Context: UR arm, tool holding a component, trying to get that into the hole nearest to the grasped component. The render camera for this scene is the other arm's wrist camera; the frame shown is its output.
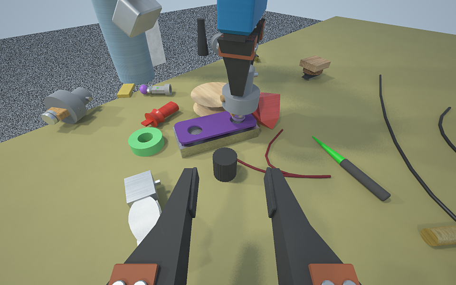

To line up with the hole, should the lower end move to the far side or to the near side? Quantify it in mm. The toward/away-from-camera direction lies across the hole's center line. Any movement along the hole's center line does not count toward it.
Can't tell exactly from this view: somewhere between 3.0 mm to the near side and 8.0 mm to the far side. A closer look or another angle would help.
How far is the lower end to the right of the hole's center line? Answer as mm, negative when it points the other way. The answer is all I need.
1.7
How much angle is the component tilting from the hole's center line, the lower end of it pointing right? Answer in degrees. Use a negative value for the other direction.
-2
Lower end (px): (238, 117)
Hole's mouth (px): (237, 119)
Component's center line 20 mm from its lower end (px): (239, 105)
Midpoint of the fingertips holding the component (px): (240, 88)
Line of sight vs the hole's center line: 54 degrees
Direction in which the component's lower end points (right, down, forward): [-0.05, 0.69, 0.72]
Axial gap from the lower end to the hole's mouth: 3.5 mm
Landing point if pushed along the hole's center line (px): (238, 119)
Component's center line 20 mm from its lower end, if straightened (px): (239, 105)
